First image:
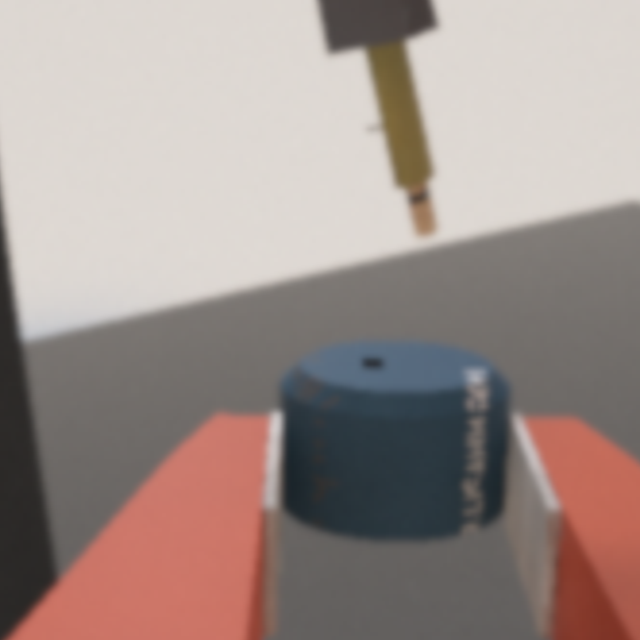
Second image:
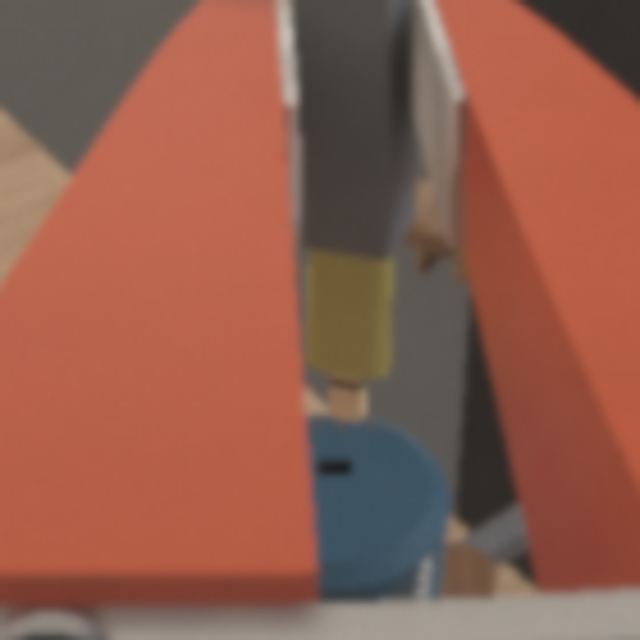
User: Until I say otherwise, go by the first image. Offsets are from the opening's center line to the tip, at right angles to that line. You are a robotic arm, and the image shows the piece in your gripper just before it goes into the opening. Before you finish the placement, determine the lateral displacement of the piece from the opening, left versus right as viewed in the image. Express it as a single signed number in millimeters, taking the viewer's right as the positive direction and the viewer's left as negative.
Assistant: +6 mm
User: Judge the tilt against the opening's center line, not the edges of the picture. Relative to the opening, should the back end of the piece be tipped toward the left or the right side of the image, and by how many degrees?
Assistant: Toward the right side, 13 degrees
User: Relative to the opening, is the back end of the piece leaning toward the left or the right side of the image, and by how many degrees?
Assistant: Toward the left side, 13 degrees
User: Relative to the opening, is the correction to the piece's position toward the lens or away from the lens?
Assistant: Toward the lens
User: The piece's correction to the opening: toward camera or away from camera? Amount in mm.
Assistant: Toward camera, 1 mm.
